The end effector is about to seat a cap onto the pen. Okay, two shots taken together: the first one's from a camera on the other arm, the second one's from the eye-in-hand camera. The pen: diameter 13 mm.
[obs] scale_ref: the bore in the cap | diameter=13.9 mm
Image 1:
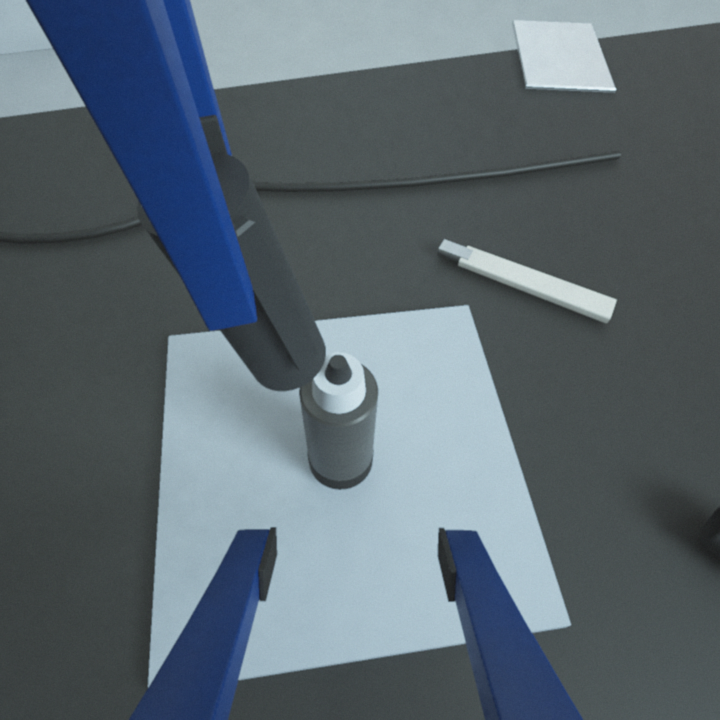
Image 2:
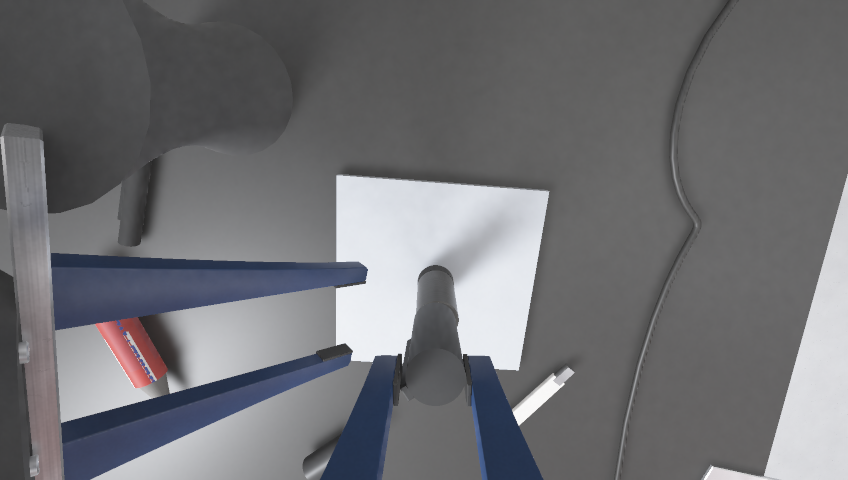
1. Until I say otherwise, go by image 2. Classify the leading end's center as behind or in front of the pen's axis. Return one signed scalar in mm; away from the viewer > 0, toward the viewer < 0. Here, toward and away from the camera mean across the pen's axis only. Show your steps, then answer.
Image 2: leading end at [434, 322], pen at [437, 336]
Image 1: leading end at [288, 357], pen at [338, 361]
Let g be the gap along the axis, d the offset away from image 2's camera, and s the offset to the right in image 2
s ≈ -1.1 mm
In image 2 it looks -5.3 mm out along the axis: 0.53 g + 0.85 d + 0.01 s = -5.3
In image 1 it looks -10.4 mm across the axis (right is positive): 0.98 d - 0.21 s = -10.4
Solving: g = 7.4 mm, d = -10.8 mm
So: -10.8
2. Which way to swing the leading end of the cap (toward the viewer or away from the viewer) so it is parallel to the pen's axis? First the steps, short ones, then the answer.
If it were straight, the cap would be seen about 30° from end-on
It's seen about 18° from end-on
Its tail end leans 30 - 18 = 12° toward the viewer, so its leading end points away from the viewer
So: toward
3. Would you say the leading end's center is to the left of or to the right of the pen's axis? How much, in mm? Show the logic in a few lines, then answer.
Leading end at [434, 322], pen at [437, 336]
Gap along the axis ≈ 7.3 mm
Pushed straight on, it lands at [434, 313]
Its miss has a component of 2.6 px to the left
Scale that way ≈ 2.43 px/mm
Offset = 2.6 / 2.43 = 1.1 mm
So: 1.1 mm left
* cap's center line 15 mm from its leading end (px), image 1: [265, 317]
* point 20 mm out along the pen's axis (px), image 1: [336, 305]
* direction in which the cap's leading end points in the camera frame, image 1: [0.18, 0.49, 0.85]
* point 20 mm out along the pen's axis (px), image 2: [439, 366]
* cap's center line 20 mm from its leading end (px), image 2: [435, 341]
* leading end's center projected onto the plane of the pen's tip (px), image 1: [291, 375]
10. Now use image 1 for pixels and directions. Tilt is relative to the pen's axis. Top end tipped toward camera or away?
toward
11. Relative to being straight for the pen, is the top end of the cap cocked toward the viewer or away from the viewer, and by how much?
Toward the viewer, 2°
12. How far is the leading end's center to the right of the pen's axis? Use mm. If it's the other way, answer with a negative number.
-10.6
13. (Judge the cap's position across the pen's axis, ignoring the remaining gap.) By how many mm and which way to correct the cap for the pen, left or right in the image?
10.6 mm right
